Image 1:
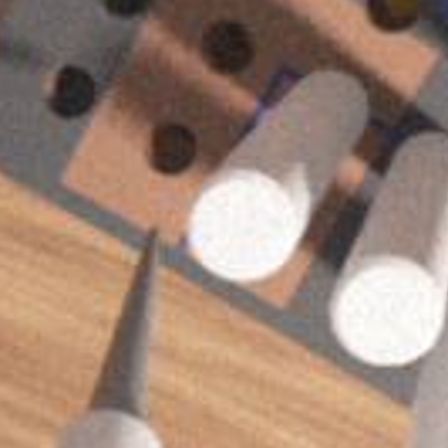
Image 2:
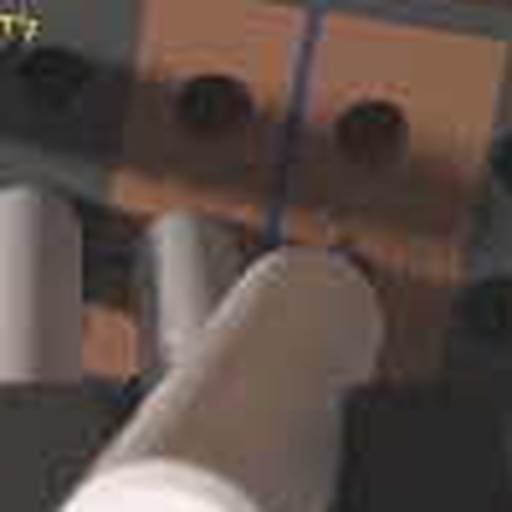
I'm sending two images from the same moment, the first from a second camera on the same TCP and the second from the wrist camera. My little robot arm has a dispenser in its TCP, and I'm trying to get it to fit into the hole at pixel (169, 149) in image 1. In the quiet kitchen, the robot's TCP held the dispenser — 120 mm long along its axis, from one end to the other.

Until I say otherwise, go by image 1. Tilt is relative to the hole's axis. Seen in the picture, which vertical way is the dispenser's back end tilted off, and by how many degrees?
Down, 17.5°
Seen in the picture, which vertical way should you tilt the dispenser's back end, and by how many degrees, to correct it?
Up, 17.5°
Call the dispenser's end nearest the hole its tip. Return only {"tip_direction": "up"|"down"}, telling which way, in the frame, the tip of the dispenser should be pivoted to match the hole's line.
{"tip_direction": "down"}
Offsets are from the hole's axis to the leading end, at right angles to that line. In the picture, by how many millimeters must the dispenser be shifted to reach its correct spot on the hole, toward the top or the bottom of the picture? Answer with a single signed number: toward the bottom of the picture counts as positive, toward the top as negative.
-4.2 mm
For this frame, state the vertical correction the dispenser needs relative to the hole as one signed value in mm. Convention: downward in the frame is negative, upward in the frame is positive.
+4.2 mm
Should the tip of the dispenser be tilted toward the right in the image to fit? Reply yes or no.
yes
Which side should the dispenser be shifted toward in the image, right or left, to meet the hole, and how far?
Left, 5.4 mm
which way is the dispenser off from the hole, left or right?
right
